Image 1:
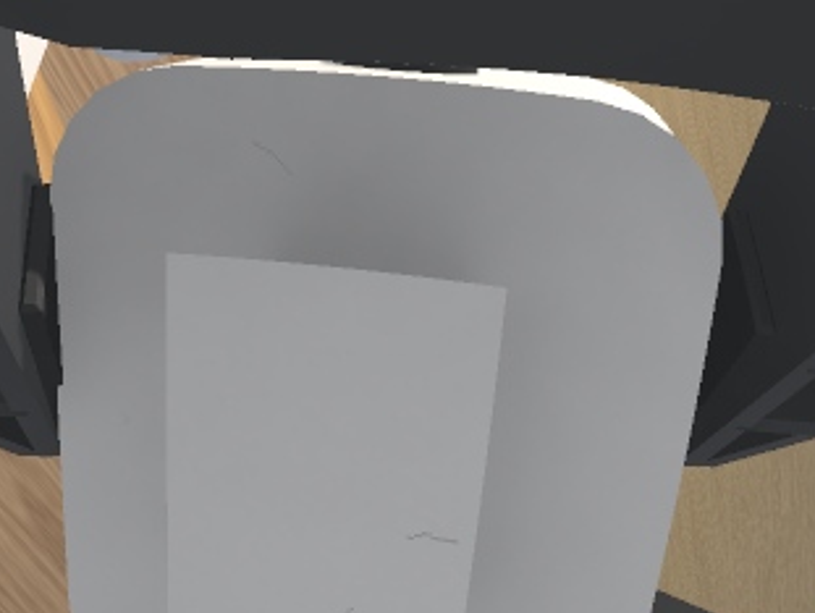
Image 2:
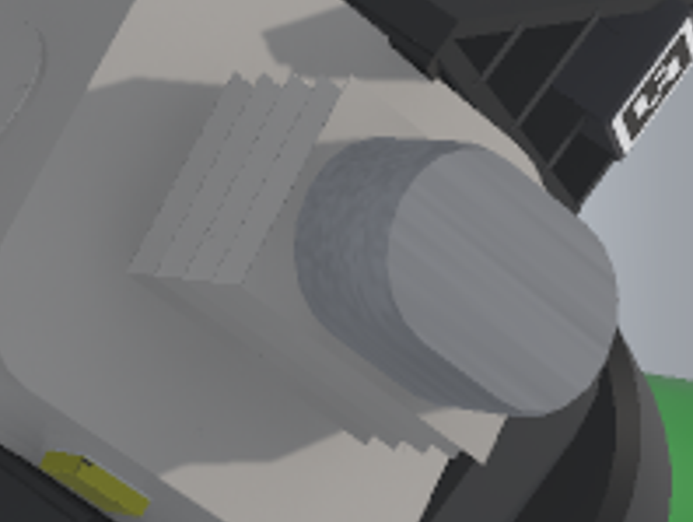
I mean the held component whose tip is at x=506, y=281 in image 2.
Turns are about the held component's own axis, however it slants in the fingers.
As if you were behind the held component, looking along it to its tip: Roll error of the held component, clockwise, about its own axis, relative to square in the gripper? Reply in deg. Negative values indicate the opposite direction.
1
